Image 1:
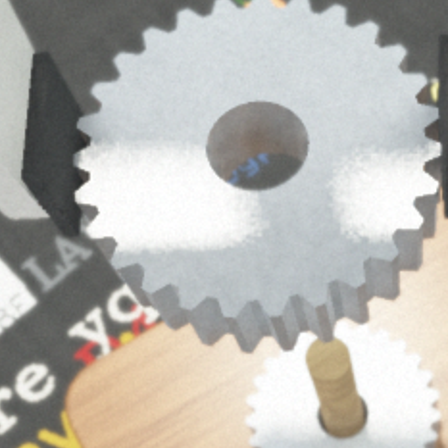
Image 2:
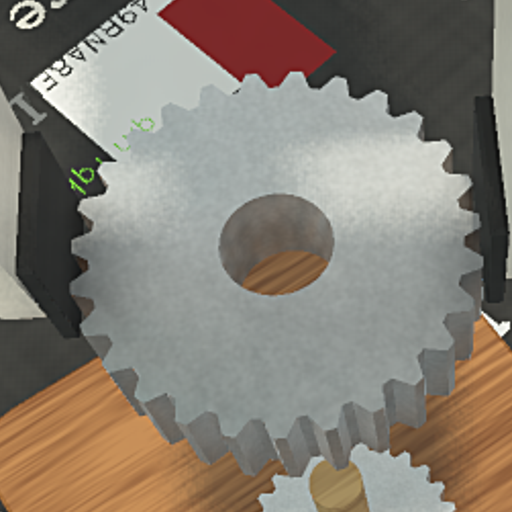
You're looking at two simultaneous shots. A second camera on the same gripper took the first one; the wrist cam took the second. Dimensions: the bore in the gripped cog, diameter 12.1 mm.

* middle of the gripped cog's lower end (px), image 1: (271, 194)
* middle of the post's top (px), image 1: (327, 357)
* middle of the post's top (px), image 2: (335, 482)
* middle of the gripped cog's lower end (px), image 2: (292, 297)
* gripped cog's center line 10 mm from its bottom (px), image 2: (279, 252)
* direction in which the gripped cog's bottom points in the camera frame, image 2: [0.01, 0.34, 0.94]
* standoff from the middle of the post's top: 65 mm
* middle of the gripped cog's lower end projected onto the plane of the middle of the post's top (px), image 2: (342, 478)
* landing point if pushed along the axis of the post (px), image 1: (320, 360)

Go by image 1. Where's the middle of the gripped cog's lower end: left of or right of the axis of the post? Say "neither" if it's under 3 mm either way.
neither

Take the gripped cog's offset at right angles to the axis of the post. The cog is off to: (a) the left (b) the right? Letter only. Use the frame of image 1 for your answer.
a
